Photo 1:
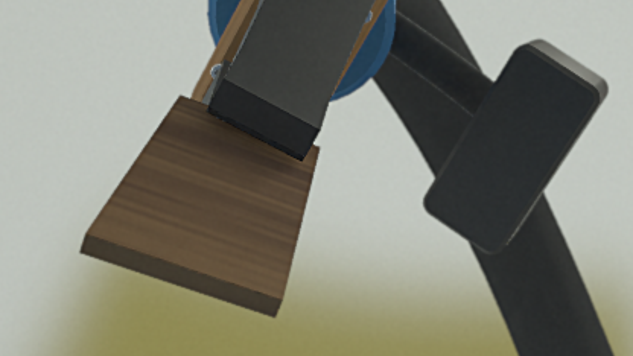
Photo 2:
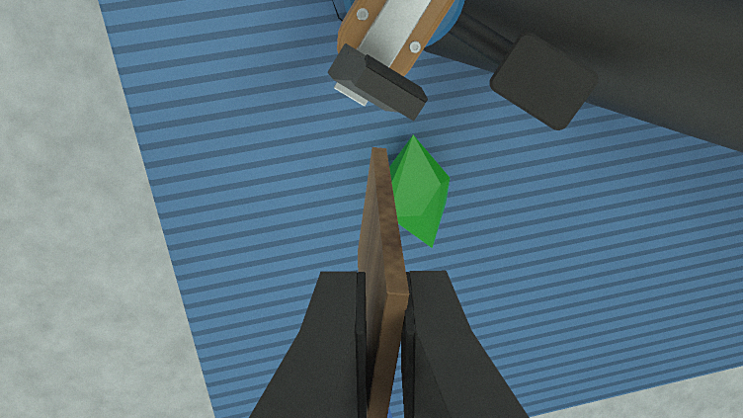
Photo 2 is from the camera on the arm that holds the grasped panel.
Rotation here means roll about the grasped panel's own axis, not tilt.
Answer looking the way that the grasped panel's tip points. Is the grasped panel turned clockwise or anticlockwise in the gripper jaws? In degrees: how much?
clockwise, 8 degrees
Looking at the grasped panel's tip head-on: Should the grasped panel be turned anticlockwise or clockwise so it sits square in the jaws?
clockwise
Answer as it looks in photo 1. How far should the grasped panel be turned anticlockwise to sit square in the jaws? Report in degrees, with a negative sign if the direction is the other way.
-8
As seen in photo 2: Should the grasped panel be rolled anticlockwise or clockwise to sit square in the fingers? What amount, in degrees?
anticlockwise, 8 degrees
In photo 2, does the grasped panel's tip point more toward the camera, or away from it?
away
